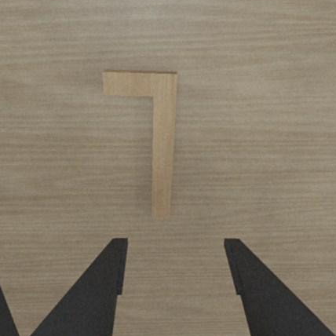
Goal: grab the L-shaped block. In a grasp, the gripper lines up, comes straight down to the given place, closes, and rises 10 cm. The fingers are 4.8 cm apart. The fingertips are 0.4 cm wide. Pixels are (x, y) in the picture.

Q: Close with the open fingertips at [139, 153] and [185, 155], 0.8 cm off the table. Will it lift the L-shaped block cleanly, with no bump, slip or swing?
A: Yes.
